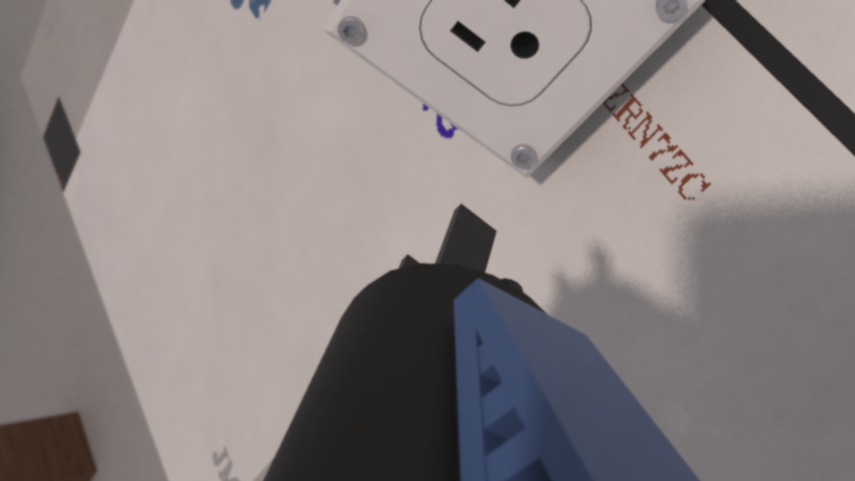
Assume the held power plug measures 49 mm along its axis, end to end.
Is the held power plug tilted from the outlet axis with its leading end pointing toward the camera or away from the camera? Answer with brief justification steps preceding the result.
Leading end at [476, 265]
30 mm back along its center line: [426, 432]
If it were straight, that would be at [450, 432]
The difference has a component of 5.7 px away from the camera
At about 5.78 px/mm, that's 5.7 / 5.78 = 1.0 mm
Its rear end leans asin(1.0 / 30) = 2° that way, so its leading end points toward the camera
Final answer: toward

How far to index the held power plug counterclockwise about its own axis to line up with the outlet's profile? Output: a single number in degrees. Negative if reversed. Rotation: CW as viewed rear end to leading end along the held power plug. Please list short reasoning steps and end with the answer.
Across its leading end, its midline runs from [431, 231] to [519, 297]
Matched to the outlet, that would run from [430, 231] to [520, 297]
So it's rolled about 1° clockwise
Final answer: +1

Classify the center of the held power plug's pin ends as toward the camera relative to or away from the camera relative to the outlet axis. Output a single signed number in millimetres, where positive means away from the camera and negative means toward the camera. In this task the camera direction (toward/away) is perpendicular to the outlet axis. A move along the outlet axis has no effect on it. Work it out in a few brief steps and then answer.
Leading end at [476, 265], outlet at [504, 28]
Gap along the axis ≈ 76.4 mm
Pushed straight in, it lands at [508, 53]
Its miss has a component of 23.2 px away from the camera
Scale that way ≈ 4.37 px/mm
Offset = 23.2 / 4.37 = 5.3 mm
Final answer: +5.3

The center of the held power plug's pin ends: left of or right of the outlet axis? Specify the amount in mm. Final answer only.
1.8 mm right
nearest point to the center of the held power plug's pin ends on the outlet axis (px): [468, 233]
